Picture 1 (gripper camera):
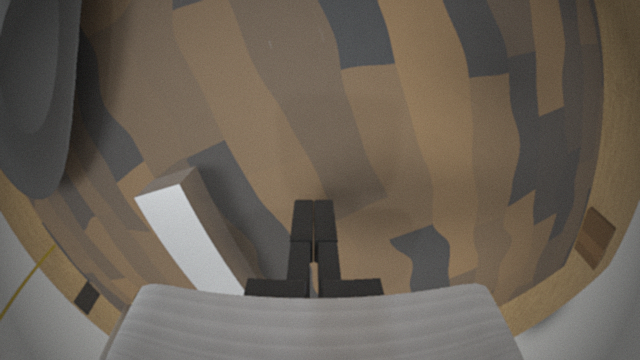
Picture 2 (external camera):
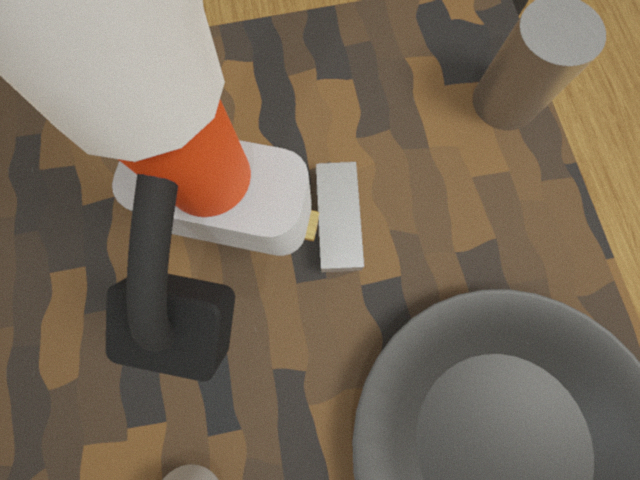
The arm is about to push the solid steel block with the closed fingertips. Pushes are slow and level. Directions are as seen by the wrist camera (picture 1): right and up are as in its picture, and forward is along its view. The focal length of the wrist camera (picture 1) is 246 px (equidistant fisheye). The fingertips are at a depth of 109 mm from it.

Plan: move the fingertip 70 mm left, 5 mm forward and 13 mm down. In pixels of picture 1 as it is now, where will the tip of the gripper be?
[182, 231]

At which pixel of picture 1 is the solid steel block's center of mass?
[201, 246]

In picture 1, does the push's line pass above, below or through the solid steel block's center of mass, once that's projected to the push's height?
Above it

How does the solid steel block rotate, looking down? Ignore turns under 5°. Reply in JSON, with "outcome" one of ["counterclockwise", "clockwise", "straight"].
{"outcome": "counterclockwise"}
